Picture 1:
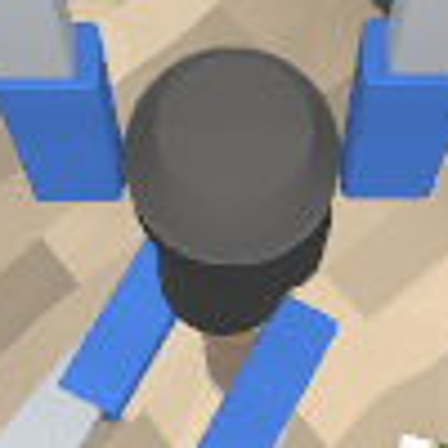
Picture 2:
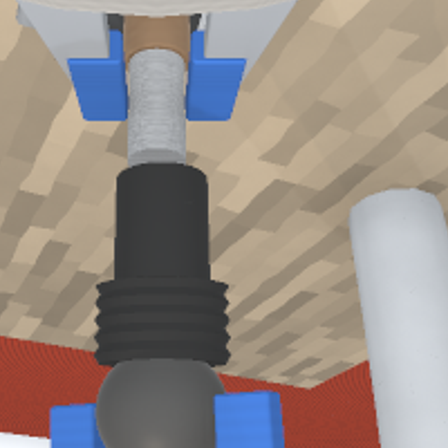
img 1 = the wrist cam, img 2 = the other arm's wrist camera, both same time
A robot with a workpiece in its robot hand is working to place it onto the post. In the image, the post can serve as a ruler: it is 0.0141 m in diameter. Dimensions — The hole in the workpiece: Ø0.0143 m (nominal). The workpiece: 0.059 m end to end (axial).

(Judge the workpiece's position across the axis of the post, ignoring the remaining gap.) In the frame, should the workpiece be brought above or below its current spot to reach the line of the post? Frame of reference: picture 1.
Above
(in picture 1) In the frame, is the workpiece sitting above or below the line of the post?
Below
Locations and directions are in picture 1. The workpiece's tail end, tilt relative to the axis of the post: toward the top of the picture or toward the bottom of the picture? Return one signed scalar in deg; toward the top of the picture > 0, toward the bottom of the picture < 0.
3.0
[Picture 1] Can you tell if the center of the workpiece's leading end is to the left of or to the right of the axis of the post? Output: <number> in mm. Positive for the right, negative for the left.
-3.6
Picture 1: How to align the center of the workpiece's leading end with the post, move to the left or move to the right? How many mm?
3.6 mm right
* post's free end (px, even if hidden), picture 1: (246, 257)
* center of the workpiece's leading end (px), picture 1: (223, 272)
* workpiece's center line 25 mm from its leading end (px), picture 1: (227, 221)
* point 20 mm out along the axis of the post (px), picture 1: (246, 224)
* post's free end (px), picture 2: (156, 162)
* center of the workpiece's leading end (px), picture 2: (161, 179)
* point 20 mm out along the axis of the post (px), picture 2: (156, 241)
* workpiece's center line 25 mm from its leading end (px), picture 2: (162, 288)
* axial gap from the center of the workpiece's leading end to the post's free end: 7.0 mm
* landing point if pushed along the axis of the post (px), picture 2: (161, 151)
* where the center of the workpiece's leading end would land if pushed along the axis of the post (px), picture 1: (224, 282)
